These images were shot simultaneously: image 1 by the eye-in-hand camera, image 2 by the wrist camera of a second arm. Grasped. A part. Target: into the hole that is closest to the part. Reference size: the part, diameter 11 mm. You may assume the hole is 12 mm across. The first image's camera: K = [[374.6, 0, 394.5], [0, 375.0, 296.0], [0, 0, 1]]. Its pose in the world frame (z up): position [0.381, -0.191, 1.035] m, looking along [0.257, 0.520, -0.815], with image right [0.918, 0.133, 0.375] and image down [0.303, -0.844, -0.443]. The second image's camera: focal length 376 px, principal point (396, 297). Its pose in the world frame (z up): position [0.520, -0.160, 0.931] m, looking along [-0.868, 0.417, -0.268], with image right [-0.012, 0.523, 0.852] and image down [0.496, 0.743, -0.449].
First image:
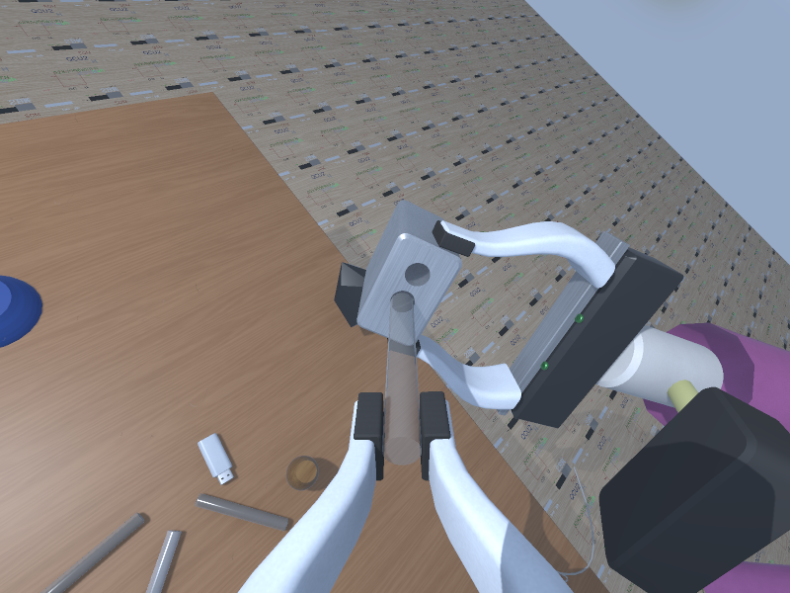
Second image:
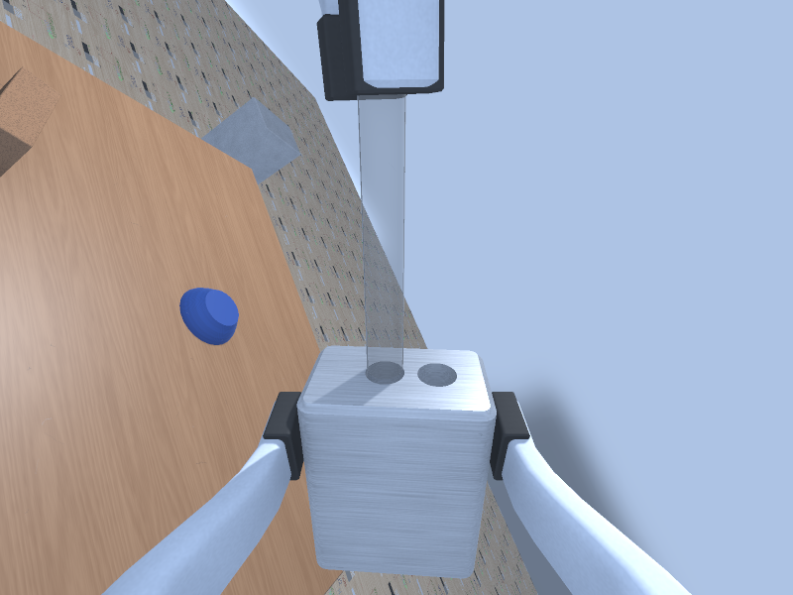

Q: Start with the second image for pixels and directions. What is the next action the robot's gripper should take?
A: It's lined up and straight, so slide it straight in.
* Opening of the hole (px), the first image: (402, 301)
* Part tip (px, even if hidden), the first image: (401, 302)
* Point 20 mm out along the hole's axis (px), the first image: (403, 322)
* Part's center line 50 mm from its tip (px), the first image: (401, 365)
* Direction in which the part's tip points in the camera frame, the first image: [0.02, -0.45, 0.89]
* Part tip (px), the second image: (385, 369)
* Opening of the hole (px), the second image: (384, 372)
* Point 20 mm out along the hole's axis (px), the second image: (384, 313)
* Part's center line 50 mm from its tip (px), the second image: (383, 202)
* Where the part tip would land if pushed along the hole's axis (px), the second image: (385, 371)
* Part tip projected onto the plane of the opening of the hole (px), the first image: (401, 301)

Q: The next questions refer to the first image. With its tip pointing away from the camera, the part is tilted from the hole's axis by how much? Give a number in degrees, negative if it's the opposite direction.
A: 0
